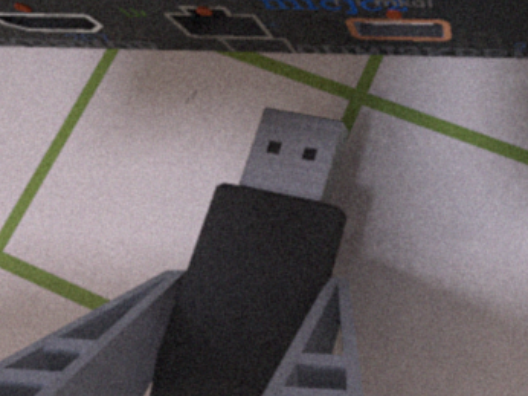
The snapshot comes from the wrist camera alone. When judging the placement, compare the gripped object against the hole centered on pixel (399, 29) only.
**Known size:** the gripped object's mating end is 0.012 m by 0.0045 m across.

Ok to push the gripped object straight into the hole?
No. Tilt the gripped object's tail end 9.4 deg right, pivoting on its tip. Shift the gripped object 11.7 mm right and 9.8 mm to the near side. Then push it straight in.
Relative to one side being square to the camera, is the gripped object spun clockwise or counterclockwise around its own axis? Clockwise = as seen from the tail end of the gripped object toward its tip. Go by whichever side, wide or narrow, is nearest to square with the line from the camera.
Counterclockwise
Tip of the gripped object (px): (307, 118)
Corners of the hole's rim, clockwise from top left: (352, 21), (442, 23), (444, 37), (359, 36)
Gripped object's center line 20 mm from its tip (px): (265, 255)
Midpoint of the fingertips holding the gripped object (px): (259, 292)
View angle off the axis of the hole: 66.0 deg
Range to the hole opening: 8.6 cm
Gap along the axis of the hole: 11.5 mm
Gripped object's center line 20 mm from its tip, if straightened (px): (290, 259)
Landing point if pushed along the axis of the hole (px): (316, 46)
